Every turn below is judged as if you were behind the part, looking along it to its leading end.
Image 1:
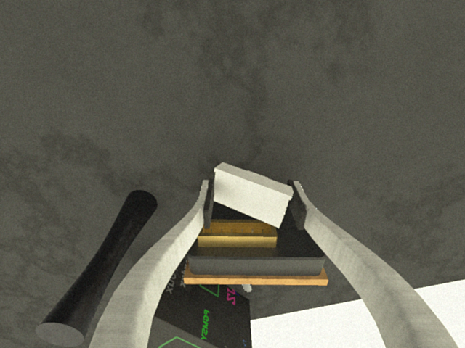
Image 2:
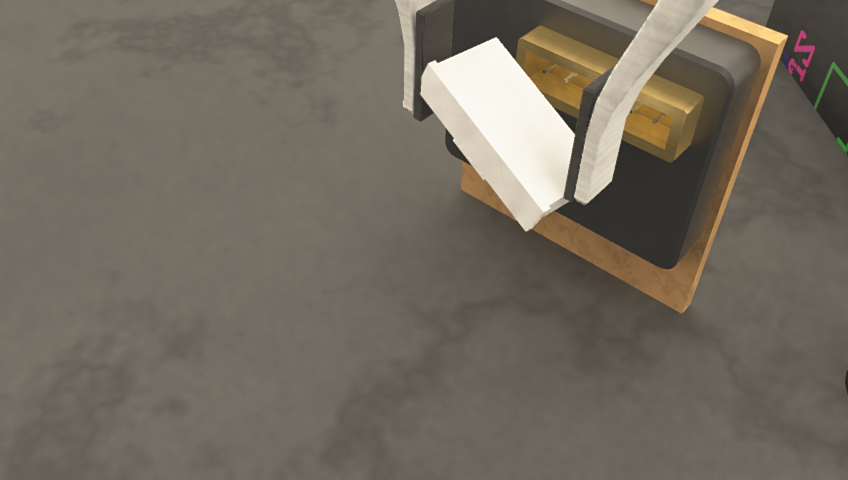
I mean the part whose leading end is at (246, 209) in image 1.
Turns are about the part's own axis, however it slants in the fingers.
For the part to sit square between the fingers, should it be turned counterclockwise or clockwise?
counterclockwise

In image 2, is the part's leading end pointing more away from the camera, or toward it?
away
